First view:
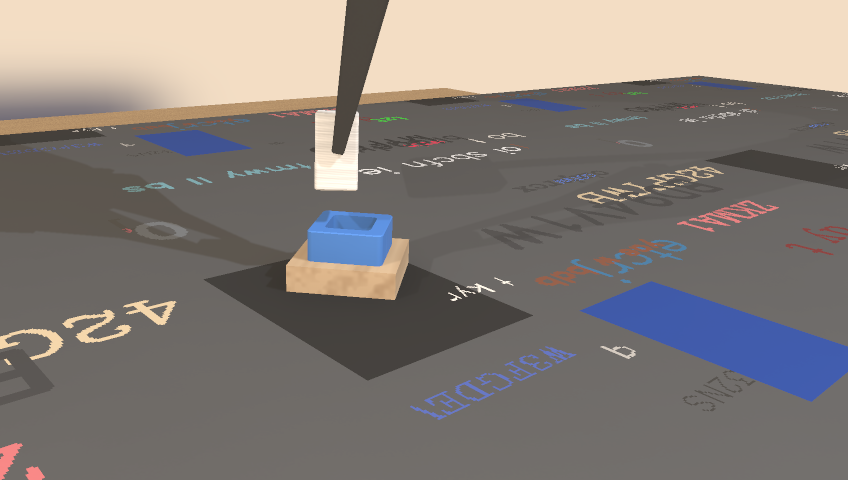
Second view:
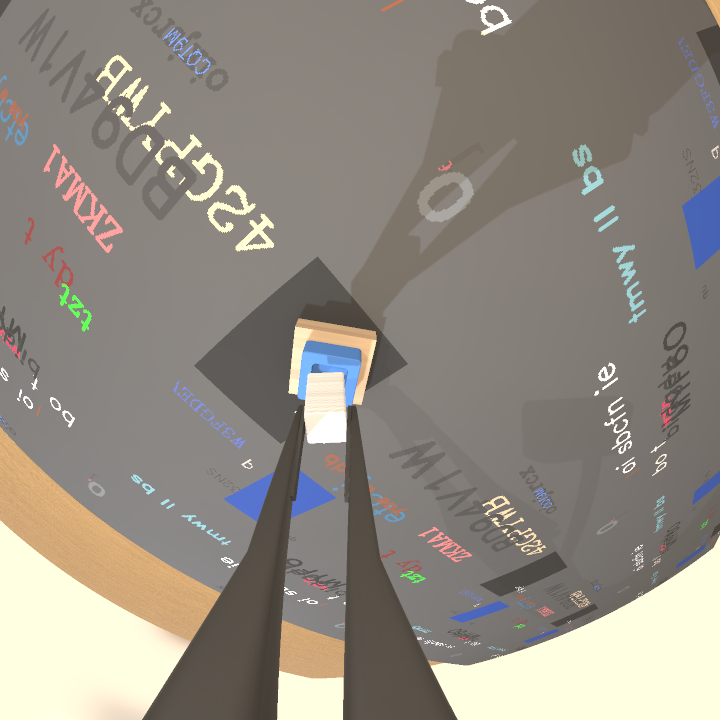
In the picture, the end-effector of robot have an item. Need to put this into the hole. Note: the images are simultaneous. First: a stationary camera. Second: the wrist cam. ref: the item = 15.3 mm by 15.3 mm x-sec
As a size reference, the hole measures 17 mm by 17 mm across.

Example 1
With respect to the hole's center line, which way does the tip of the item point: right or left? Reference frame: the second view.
Left

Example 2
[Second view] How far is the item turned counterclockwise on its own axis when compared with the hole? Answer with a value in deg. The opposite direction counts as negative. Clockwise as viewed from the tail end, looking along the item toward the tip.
10.9

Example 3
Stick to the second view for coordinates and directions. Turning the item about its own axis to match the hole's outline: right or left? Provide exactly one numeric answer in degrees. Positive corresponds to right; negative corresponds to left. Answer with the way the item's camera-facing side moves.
10.9

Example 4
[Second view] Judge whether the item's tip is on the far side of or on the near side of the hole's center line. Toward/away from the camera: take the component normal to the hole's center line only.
Near side

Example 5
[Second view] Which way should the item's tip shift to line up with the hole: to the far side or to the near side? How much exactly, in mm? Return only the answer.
5.7 mm to the far side
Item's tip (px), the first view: [336, 187]
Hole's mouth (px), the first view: [351, 222]
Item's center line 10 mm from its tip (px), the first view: [336, 160]
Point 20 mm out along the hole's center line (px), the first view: [352, 170]
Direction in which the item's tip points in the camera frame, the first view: [-0.04, 0.97, 0.24]
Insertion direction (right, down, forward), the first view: [-0.04, 0.95, 0.31]
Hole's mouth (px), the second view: [328, 380]
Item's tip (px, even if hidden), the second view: [326, 386]
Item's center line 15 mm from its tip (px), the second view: [326, 408]
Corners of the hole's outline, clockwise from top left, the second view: [312, 362], [348, 368], [342, 398], [308, 392]
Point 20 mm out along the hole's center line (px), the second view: [323, 406]
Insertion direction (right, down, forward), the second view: [0.00, -0.49, 0.87]
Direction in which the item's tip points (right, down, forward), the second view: [-0.08, -0.49, 0.87]
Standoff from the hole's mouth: 13.2 mm
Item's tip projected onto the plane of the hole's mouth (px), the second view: [329, 370]
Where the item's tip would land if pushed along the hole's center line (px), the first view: [336, 221]
